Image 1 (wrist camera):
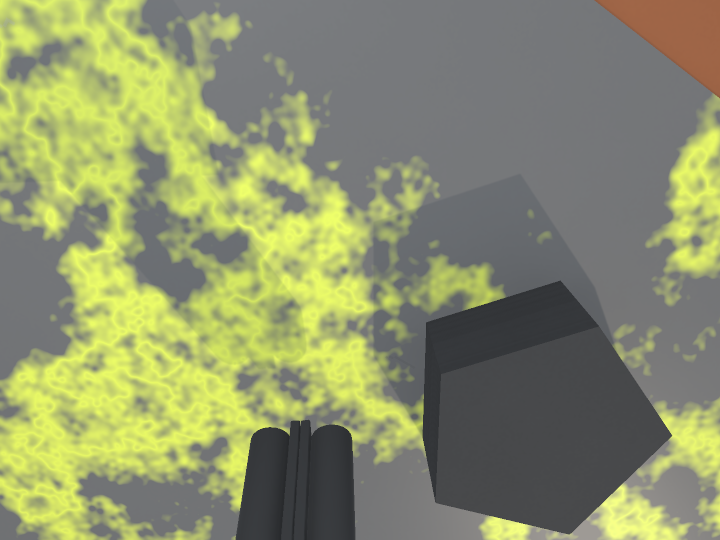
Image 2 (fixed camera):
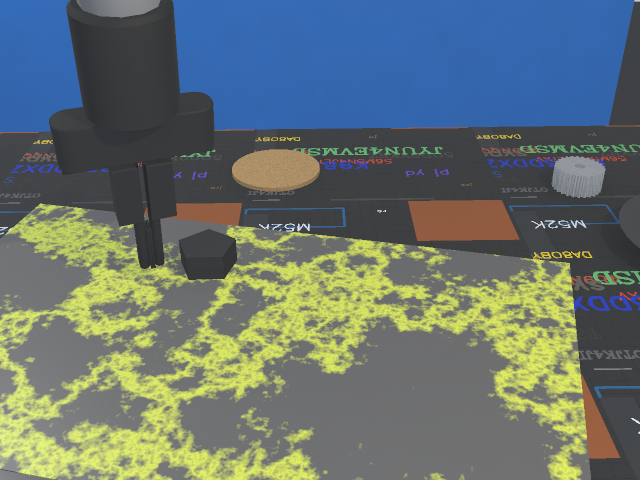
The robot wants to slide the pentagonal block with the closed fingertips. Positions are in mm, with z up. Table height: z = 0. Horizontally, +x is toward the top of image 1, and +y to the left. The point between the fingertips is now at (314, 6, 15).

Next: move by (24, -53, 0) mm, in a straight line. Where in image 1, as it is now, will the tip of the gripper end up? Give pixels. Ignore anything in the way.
(604, 326)

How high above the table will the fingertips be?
15 mm

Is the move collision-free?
No.

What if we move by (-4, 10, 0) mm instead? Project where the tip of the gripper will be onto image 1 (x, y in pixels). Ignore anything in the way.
(252, 465)

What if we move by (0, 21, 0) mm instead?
(190, 446)

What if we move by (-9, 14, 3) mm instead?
(226, 496)

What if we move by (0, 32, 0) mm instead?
(130, 447)
